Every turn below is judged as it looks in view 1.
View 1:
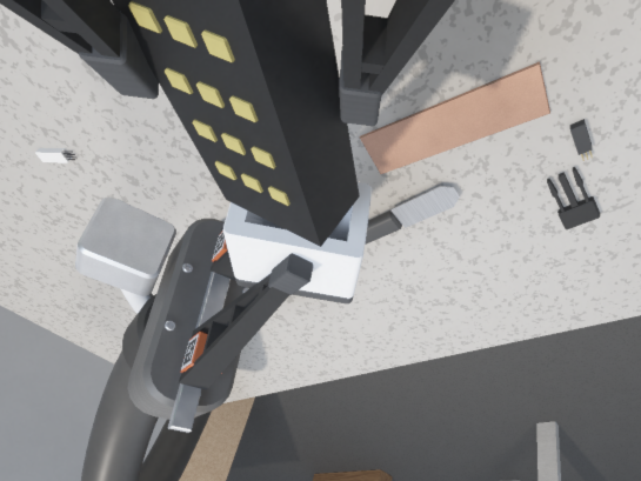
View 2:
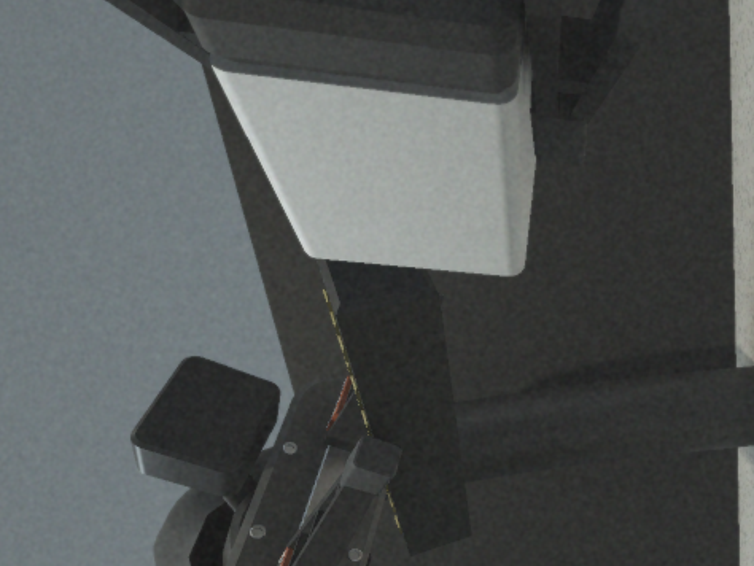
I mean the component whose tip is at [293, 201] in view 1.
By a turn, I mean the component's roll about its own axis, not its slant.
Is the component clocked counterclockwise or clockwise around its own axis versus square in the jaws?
clockwise

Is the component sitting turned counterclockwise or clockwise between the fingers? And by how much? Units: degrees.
clockwise, 29°
